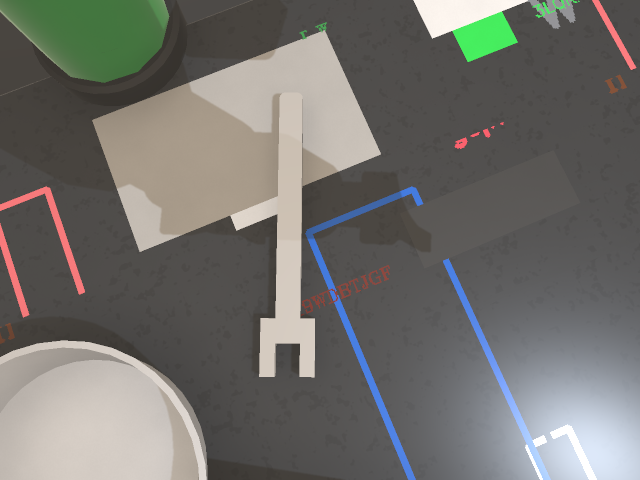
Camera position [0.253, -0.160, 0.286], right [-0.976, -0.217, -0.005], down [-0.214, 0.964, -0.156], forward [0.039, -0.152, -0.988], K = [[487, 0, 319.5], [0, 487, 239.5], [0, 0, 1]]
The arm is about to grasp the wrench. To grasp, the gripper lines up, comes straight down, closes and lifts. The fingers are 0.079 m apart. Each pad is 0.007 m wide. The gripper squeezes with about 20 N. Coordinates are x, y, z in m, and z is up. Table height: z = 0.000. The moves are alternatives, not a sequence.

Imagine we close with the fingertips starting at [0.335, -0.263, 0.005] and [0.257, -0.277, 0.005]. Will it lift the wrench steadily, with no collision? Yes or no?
Yes

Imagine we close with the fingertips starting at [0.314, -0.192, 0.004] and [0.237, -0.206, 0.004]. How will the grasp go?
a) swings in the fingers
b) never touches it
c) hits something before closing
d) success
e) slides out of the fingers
d
